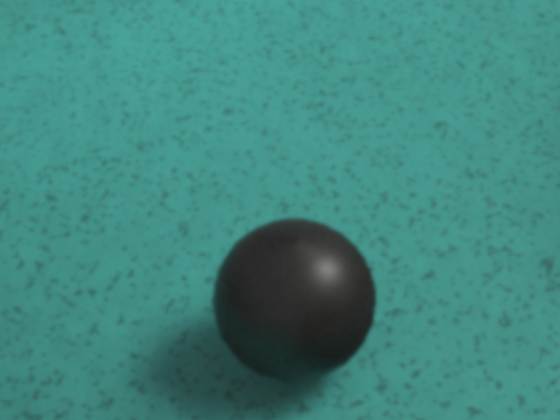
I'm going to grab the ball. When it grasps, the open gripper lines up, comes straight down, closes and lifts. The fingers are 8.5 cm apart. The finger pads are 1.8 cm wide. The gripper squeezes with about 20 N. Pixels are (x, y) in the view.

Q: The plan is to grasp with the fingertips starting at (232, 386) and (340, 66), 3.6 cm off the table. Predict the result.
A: The fingers miss it, and close on air.
